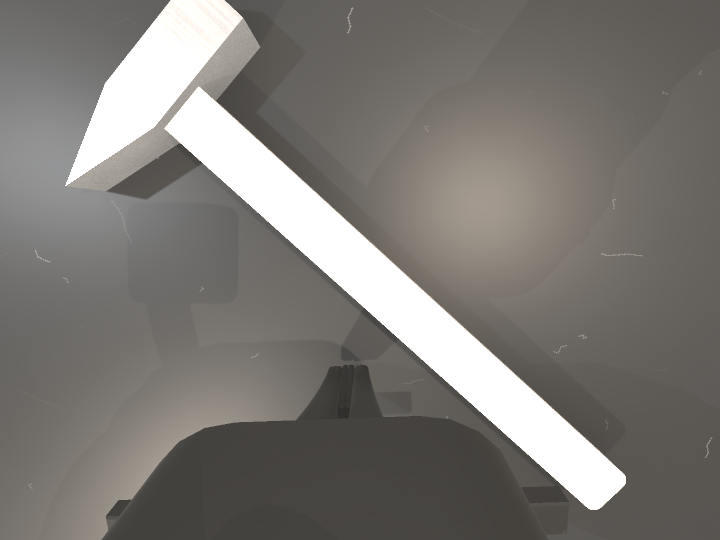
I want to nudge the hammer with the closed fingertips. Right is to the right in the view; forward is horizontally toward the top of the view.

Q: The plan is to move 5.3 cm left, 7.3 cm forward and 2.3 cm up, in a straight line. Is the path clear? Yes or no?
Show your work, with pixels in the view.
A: Path of the gripper's tip: [348, 372] to [198, 199]
Height above the table: 0.8 cm to 3.1 cm
Nothing is in the way.
Answer: Yes

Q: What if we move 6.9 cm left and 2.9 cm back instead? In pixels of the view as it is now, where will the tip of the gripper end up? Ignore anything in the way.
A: [194, 435]

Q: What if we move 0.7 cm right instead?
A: [363, 372]
